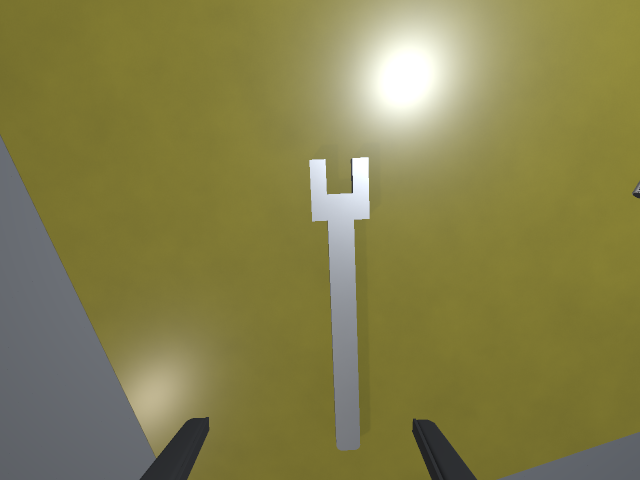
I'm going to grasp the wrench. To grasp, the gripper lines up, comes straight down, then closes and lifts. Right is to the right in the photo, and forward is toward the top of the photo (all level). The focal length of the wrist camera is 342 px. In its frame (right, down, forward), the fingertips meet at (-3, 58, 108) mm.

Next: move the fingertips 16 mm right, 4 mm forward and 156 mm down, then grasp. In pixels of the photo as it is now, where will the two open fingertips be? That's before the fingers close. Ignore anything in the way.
(292, 282) and (375, 283)

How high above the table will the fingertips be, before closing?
7 mm

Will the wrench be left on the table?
No.

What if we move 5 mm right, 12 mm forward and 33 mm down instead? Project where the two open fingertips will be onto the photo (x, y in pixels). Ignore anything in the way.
(244, 342) and (401, 344)

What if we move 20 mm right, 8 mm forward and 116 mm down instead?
(294, 292) and (393, 294)

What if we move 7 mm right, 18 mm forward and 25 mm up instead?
(201, 425) and (473, 427)

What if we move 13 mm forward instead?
(207, 385) and (413, 387)
